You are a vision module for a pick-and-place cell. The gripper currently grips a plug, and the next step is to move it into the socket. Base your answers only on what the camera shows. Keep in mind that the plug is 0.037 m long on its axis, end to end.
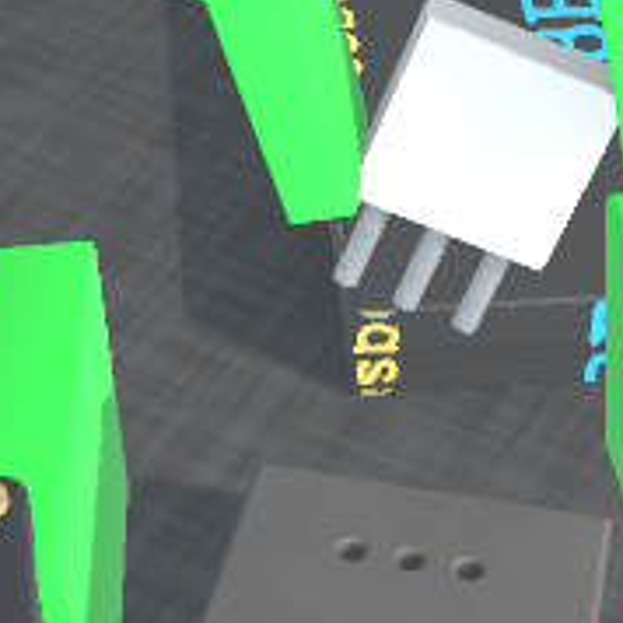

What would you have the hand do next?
Tilt the plug's rear end 19° left and 6° toward the camera, pivoting on its leading end. Twist it 7° clockwise, as seen from its rear end. Shift the plug 3.7 mm right and 3.0 mm toward the camera. Then push it straight in.
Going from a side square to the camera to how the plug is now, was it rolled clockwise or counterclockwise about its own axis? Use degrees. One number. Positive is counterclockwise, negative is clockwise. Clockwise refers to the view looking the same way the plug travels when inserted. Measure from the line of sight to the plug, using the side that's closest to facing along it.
10
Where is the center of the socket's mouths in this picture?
(410, 558)
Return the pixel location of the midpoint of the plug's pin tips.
(404, 303)
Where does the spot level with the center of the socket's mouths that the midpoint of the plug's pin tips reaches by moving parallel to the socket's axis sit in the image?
(384, 542)
